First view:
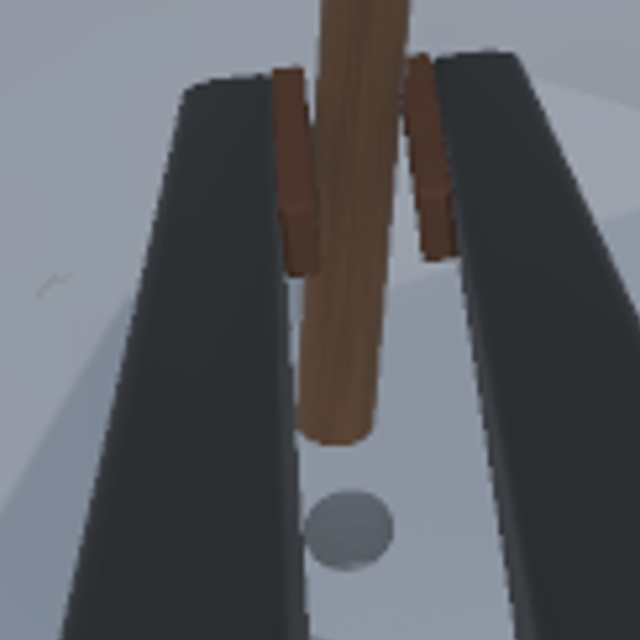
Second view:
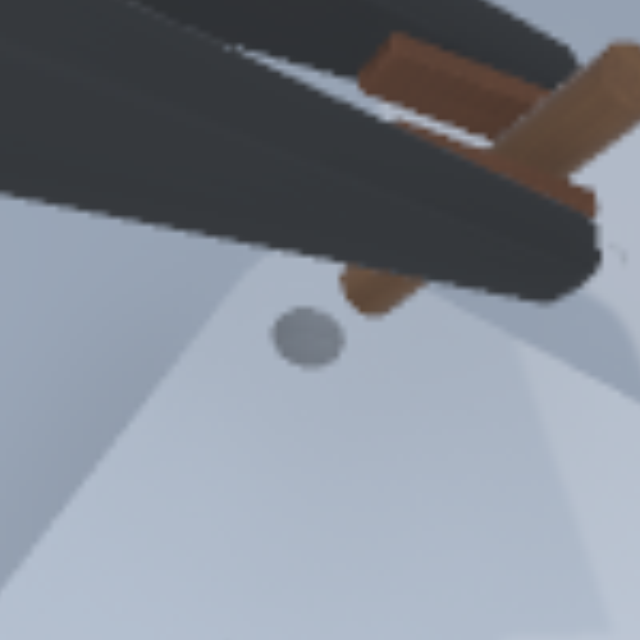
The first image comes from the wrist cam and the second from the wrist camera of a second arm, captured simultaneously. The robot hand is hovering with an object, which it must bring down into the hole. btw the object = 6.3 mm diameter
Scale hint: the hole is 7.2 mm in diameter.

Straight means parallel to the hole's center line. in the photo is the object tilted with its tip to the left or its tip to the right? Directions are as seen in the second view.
left

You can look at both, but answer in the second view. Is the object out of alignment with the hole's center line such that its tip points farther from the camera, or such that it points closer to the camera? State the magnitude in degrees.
5 deg farther

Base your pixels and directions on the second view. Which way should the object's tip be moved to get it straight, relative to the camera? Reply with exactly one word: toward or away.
toward

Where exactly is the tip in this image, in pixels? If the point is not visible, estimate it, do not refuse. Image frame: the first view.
[334, 420]

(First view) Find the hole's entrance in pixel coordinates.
[348, 530]

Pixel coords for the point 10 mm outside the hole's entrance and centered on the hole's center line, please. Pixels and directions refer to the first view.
[339, 467]

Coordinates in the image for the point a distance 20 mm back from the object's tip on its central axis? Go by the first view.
[350, 208]

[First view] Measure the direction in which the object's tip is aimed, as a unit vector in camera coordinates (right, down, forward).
[-0.11, 0.85, 0.51]

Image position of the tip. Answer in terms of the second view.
[369, 286]

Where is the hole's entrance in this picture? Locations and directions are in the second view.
[308, 337]

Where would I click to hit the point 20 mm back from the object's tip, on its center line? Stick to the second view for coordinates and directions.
[481, 198]

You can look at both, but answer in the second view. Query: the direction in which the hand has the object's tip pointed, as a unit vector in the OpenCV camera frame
[-0.35, 0.37, 0.86]

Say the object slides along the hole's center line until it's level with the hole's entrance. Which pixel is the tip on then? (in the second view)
[353, 340]

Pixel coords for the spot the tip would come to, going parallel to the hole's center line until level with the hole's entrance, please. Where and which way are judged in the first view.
[342, 480]
